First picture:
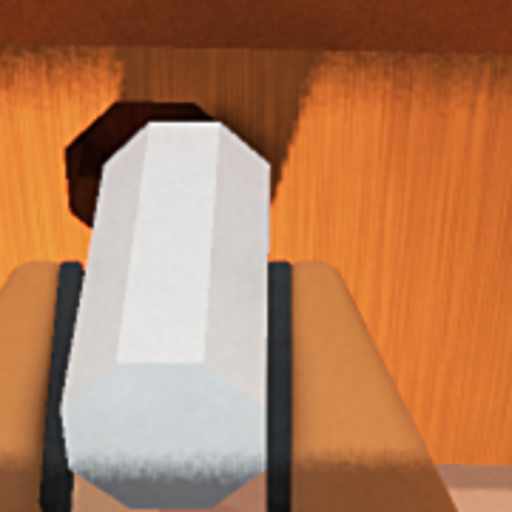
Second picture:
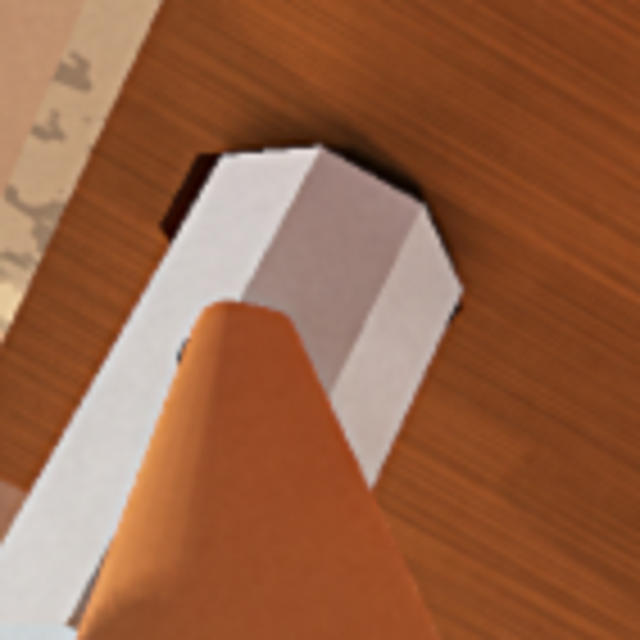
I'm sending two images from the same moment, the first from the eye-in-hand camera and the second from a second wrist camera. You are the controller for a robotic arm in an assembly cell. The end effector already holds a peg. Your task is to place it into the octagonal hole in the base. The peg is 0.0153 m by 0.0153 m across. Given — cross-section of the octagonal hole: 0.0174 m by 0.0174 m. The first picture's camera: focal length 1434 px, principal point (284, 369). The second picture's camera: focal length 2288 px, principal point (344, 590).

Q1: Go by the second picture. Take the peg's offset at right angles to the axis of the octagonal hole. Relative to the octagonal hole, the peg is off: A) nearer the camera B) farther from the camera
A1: A
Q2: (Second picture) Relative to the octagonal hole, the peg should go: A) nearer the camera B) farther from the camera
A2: B
